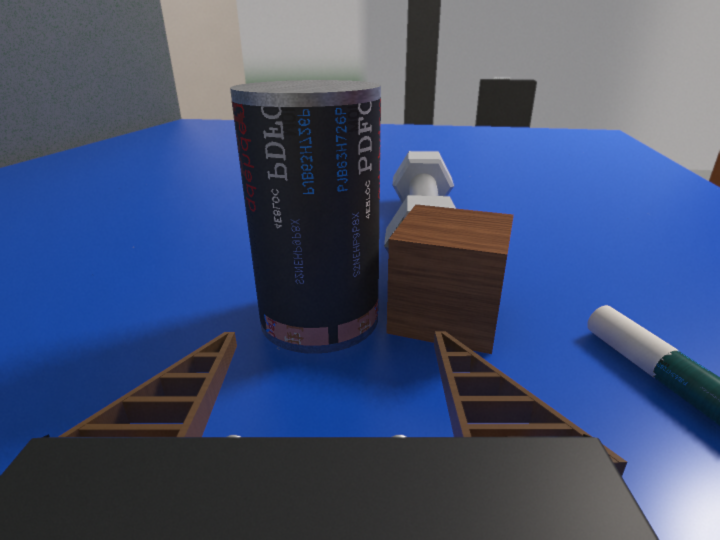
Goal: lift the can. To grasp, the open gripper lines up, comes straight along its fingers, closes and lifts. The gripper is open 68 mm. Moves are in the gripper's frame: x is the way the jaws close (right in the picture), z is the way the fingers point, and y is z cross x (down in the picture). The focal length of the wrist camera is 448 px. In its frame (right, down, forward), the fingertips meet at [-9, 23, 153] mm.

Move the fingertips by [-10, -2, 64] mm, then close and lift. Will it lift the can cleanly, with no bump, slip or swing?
No.

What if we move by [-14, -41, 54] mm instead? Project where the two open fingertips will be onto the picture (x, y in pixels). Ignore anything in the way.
[220, 178] and [387, 177]

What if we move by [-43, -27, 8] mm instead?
[101, 257] and [306, 257]

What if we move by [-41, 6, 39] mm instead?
[165, 295] and [324, 295]
